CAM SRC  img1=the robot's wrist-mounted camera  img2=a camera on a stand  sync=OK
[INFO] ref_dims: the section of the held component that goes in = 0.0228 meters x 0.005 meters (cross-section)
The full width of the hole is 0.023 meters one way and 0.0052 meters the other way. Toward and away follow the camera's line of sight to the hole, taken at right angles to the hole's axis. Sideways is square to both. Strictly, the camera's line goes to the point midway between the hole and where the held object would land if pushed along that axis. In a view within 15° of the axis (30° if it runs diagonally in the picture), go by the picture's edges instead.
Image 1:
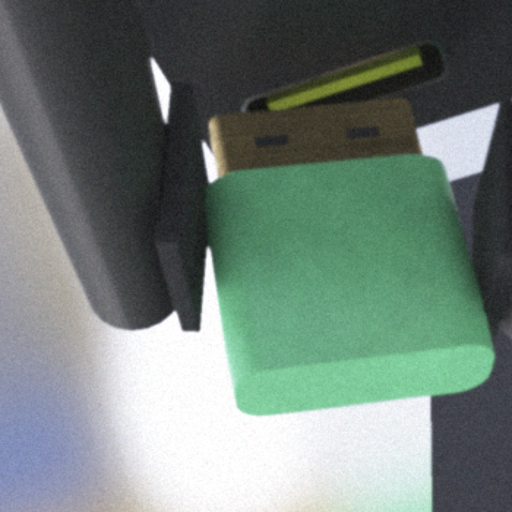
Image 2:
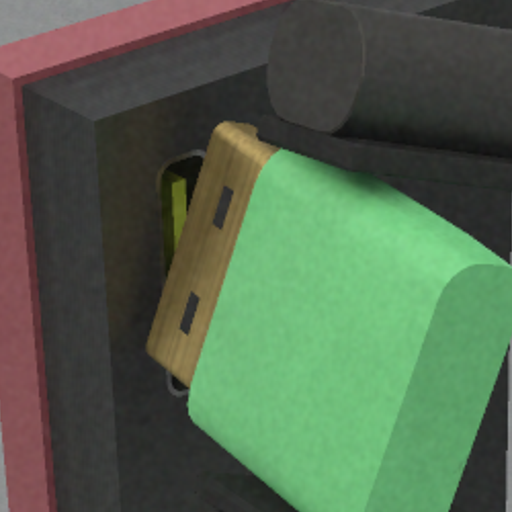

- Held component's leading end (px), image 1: (310, 120)
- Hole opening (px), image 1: (344, 89)
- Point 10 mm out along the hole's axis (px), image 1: (353, 151)
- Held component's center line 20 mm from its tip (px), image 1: (340, 261)
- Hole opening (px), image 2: (188, 275)
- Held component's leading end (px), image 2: (199, 241)
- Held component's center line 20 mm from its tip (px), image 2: (329, 336)
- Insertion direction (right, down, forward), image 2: [-0.62, -0.33, 0.71]
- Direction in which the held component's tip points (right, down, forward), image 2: [-0.54, -0.40, 0.74]
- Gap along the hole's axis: 2.6 mm
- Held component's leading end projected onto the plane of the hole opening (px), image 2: (181, 231)
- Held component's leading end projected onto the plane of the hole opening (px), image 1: (308, 104)
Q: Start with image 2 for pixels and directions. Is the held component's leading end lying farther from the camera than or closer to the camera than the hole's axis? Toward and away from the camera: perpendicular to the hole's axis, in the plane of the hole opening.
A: Closer
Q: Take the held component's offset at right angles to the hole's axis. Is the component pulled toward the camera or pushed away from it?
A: pulled
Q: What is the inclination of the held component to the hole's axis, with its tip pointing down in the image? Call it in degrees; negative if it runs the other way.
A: -6
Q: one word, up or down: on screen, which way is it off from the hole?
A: up
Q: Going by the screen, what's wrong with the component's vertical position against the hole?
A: It's high
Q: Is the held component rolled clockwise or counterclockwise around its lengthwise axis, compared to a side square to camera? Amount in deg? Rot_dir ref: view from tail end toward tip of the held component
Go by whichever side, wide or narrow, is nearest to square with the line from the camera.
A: 25 degrees counterclockwise
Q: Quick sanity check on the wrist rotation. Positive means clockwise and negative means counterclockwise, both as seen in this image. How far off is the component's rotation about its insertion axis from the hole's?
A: 21°
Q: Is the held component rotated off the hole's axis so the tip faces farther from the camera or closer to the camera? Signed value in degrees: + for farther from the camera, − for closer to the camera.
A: 3
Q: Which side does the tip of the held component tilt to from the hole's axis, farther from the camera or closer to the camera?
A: Farther
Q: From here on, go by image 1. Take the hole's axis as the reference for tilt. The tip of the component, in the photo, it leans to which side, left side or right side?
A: left
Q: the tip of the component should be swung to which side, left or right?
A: right
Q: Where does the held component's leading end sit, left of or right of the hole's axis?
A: Left
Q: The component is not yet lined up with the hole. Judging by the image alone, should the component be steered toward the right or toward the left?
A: Toward the right
